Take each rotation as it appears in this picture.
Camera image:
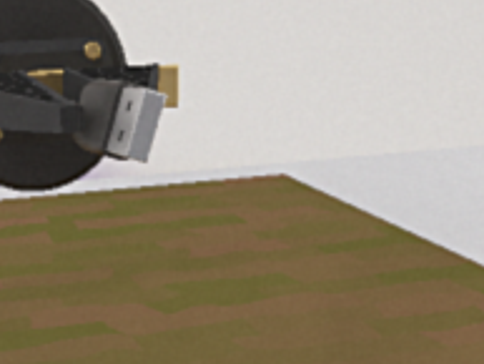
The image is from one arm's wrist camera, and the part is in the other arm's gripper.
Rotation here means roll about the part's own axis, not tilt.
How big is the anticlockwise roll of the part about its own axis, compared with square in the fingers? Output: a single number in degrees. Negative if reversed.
-19
